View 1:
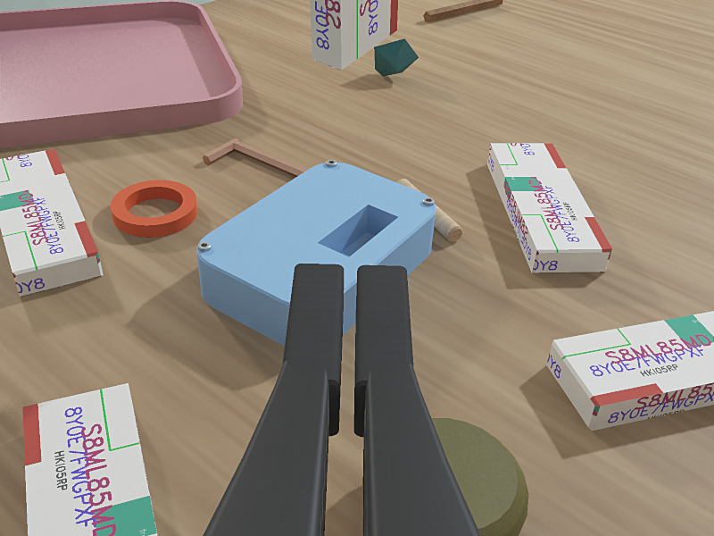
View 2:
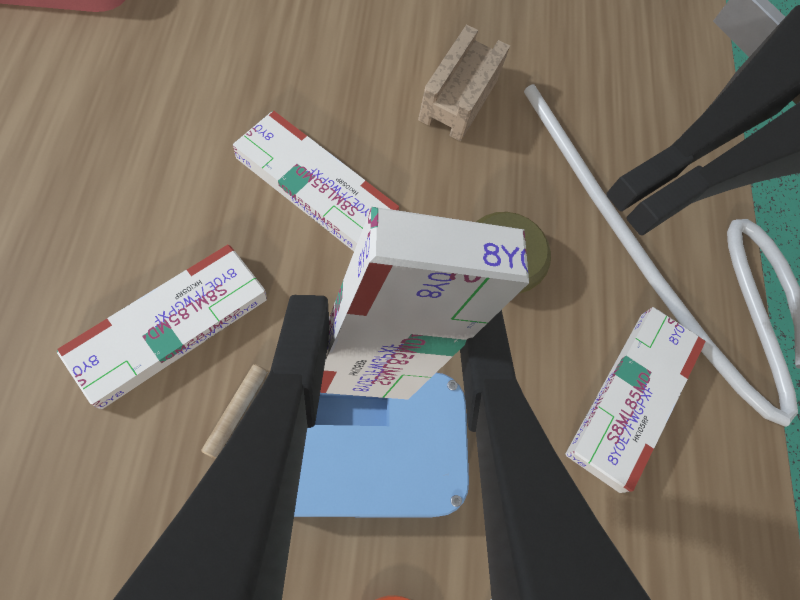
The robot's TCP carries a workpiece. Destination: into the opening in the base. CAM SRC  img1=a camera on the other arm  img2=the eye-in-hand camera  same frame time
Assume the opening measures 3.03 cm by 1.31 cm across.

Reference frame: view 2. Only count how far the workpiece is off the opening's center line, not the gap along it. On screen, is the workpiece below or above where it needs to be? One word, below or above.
below

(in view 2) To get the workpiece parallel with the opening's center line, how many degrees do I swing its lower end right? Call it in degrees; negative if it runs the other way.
8

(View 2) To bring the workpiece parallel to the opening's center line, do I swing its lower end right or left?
Right

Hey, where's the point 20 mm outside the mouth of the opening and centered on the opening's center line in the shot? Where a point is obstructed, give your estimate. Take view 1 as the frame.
(361, 179)

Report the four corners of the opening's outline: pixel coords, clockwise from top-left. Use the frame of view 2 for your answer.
(312, 391), (389, 393), (389, 426), (310, 424)

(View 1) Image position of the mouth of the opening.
(359, 229)

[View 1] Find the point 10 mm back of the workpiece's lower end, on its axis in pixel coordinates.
(355, 15)

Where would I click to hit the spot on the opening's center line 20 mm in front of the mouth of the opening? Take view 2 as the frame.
(352, 397)

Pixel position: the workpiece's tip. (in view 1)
(355, 46)

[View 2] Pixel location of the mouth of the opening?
(350, 408)

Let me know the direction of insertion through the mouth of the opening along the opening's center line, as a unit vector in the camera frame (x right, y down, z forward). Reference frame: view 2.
[-0.11, 0.36, 0.93]

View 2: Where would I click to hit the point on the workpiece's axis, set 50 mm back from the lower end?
(405, 312)

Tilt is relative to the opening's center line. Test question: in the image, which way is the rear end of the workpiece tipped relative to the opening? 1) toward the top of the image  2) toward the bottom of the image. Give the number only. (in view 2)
1

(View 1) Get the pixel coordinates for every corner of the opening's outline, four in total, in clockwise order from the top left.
(317, 242), (368, 204), (398, 216), (349, 257)

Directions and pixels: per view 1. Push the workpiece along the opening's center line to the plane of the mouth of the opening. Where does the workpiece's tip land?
(348, 226)

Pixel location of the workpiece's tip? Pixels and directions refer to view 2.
(361, 378)

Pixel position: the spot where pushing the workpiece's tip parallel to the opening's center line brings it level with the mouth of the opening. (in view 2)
(352, 418)

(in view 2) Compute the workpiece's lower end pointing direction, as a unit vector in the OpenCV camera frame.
[-0.25, 0.40, 0.88]
